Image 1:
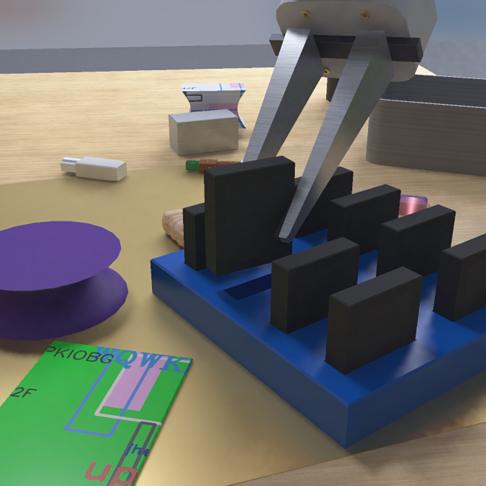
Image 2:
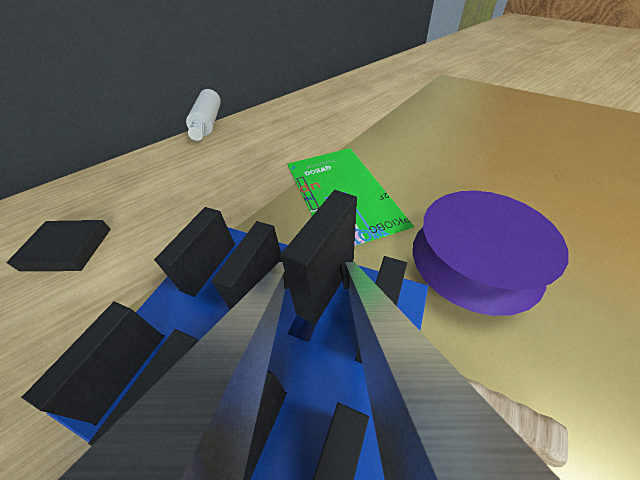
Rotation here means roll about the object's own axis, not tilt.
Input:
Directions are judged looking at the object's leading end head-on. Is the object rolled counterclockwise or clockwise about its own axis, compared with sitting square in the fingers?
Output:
counterclockwise
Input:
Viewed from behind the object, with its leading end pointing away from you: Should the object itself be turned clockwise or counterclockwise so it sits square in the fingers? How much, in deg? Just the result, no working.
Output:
counterclockwise, 31°
